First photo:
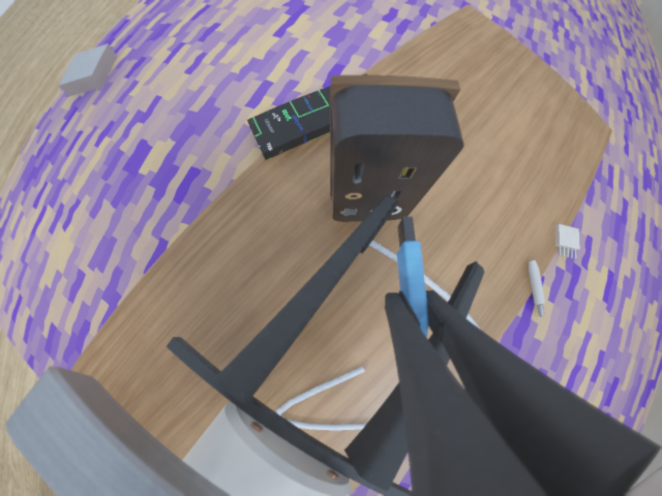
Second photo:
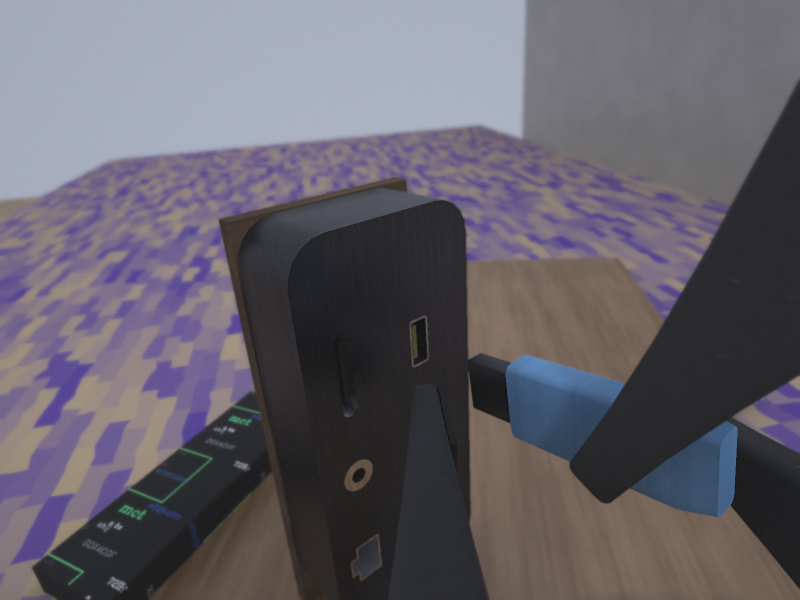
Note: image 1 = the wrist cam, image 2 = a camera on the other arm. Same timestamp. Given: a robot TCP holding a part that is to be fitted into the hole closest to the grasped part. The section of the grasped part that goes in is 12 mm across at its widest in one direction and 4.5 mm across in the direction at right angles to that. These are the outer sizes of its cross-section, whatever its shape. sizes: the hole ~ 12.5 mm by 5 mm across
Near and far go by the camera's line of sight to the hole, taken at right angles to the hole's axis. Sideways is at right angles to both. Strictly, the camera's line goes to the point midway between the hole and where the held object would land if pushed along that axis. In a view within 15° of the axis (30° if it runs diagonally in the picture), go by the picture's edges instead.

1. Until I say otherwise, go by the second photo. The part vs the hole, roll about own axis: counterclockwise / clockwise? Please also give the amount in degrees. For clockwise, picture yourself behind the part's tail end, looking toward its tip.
0 degrees
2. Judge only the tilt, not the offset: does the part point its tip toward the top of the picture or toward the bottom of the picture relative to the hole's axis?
Down
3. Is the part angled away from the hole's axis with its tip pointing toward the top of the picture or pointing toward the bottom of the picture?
Down
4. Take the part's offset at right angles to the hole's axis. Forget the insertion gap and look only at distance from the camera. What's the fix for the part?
Move it away from the camera.
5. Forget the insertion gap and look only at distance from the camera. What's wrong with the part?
Too close to the camera.
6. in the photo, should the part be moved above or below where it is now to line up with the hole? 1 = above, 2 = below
1
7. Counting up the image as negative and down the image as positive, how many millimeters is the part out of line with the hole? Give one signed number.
+2.2 mm
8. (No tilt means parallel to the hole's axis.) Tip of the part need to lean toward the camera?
Yes
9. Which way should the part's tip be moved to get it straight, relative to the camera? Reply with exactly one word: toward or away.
toward
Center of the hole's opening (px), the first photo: (407, 173)
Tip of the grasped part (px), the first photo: (404, 221)
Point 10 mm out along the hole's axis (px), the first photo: (409, 193)
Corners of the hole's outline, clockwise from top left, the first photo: (405, 167), (415, 167), (409, 178), (399, 178)
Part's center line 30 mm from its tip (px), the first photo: (412, 288)
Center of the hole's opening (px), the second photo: (419, 341)
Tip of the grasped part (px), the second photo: (476, 380)
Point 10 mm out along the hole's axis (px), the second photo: (446, 355)
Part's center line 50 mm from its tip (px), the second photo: (716, 468)
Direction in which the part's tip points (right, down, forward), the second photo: [-0.62, -0.16, 0.77]
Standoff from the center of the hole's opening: 23.7 mm
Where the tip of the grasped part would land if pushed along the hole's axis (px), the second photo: (406, 344)
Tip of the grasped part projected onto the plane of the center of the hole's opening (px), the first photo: (399, 172)
